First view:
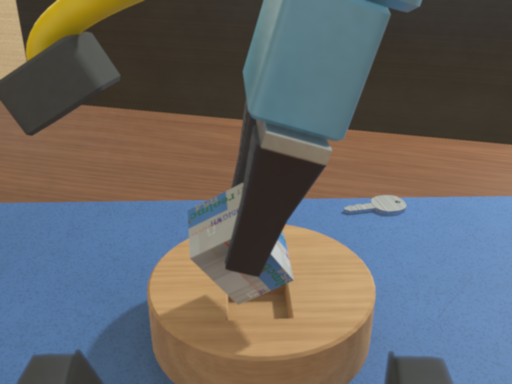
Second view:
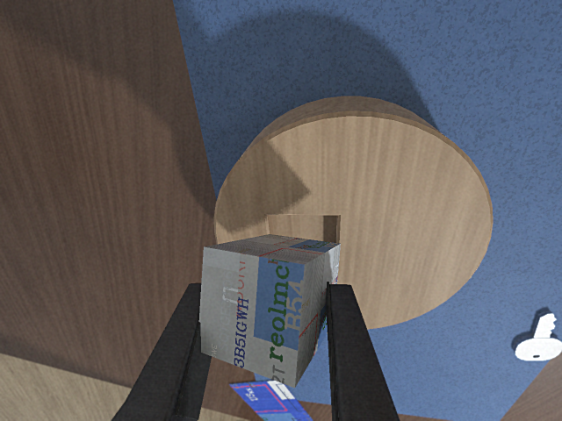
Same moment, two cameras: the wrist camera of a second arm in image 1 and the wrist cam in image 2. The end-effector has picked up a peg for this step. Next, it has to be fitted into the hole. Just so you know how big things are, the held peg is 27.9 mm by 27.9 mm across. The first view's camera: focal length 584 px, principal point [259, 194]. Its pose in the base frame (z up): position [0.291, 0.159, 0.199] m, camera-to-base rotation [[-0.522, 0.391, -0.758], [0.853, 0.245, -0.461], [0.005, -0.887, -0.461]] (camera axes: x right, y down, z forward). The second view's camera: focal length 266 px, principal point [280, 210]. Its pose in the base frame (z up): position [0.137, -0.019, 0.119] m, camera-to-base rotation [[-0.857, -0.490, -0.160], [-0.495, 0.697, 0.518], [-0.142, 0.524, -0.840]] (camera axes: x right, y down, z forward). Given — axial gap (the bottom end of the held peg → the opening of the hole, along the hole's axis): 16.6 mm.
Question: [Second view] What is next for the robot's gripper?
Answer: Tilt the peg's rear end 18° right and 29° farther from the camera, pivoting on its leading end. Move the peg 1 mm closer to the camera. Then guide it straight in.
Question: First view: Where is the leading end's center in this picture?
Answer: [261, 268]
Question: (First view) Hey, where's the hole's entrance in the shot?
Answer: [258, 298]
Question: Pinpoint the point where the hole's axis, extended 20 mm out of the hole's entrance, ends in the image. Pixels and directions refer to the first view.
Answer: [258, 262]
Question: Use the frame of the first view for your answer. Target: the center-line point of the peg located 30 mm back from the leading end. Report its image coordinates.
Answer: [227, 231]
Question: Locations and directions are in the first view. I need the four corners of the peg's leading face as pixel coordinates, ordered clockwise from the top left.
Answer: [232, 257], [284, 233], [293, 280], [238, 305]
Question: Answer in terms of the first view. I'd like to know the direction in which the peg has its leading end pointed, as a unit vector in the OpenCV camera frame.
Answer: [0.48, 0.61, 0.63]
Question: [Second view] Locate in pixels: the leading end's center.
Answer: [300, 275]
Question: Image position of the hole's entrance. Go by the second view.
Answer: [302, 244]
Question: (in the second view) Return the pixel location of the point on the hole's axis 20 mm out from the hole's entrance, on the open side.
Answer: [298, 279]
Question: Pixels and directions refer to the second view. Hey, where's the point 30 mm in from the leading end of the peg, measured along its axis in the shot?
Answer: [262, 300]
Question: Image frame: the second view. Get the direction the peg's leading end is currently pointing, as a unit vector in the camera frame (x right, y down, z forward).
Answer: [0.41, -0.01, 0.91]
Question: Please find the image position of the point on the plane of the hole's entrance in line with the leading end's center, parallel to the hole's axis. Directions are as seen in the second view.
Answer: [303, 247]
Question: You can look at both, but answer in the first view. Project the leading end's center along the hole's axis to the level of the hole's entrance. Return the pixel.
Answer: [261, 298]
